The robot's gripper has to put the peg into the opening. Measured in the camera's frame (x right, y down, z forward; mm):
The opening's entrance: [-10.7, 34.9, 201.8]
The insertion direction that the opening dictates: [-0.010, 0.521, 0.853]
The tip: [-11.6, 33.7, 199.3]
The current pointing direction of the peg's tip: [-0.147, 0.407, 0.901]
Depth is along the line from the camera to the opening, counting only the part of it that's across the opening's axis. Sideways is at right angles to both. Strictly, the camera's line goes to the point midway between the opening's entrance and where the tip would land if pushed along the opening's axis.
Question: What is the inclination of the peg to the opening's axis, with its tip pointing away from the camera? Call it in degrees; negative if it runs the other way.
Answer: 8.0
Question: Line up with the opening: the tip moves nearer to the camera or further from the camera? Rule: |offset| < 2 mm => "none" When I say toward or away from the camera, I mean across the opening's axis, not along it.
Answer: none
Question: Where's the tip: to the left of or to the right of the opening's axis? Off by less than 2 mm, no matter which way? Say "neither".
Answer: neither
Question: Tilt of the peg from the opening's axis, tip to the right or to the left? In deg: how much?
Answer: 7.0° left
